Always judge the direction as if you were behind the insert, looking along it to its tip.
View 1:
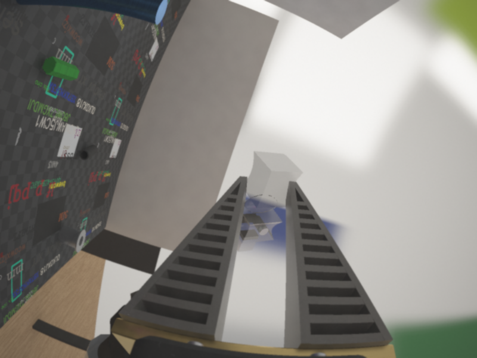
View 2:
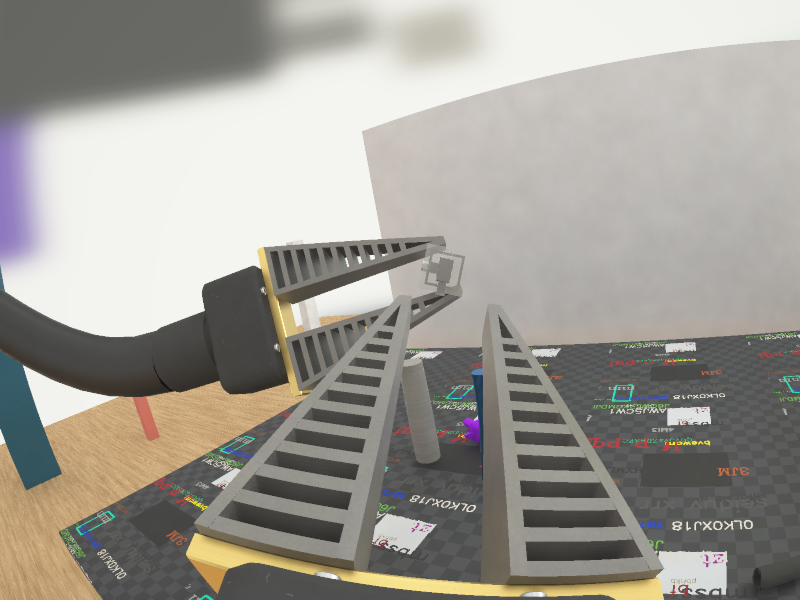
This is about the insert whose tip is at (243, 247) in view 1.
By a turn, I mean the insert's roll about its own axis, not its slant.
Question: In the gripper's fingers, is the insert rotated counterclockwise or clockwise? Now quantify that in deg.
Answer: 30.3° counterclockwise
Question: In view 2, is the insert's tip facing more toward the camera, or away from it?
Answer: Toward
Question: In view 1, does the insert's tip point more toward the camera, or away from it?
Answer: Away
